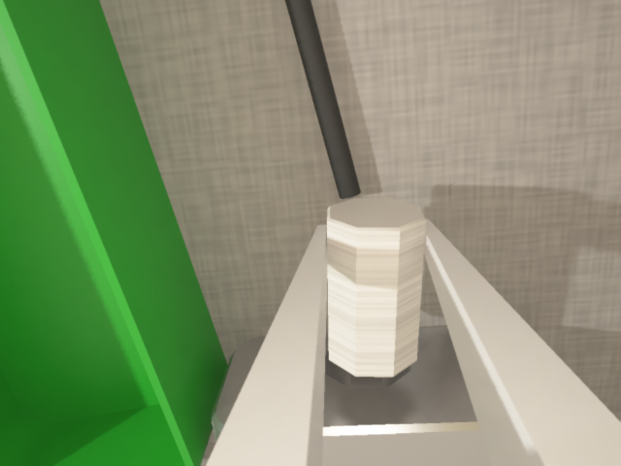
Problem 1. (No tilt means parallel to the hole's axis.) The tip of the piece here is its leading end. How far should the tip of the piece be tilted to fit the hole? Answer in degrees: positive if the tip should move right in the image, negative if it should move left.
+3°

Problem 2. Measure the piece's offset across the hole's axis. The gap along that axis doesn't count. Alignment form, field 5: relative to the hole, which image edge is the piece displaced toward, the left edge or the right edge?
Right edge

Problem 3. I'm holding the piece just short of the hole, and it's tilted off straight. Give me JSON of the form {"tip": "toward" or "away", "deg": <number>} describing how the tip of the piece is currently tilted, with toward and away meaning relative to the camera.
{"tip": "away", "deg": 2}

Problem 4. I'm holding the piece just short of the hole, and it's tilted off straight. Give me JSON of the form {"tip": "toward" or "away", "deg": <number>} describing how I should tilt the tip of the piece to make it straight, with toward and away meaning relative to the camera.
{"tip": "toward", "deg": 2}

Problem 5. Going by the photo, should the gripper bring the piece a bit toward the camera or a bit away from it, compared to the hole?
A bit away from the camera, 10 mm.
